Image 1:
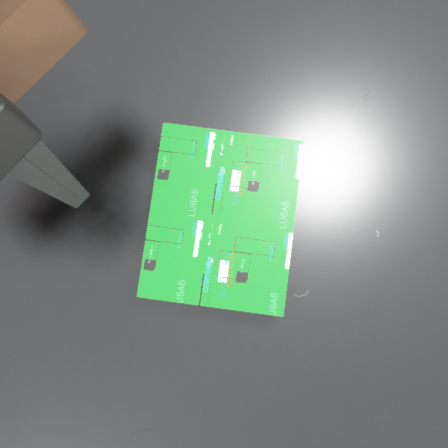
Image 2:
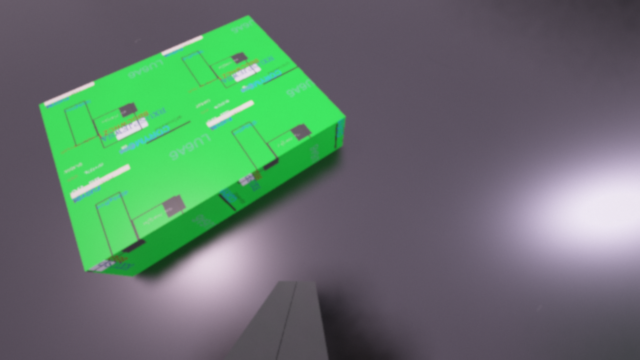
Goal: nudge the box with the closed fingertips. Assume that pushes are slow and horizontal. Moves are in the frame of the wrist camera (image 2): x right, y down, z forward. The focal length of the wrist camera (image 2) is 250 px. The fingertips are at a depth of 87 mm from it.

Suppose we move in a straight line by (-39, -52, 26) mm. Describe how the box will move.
It slides along with almost no turn.

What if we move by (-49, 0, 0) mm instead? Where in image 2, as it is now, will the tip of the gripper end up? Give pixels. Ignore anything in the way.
(155, 287)

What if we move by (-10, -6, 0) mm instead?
(269, 270)
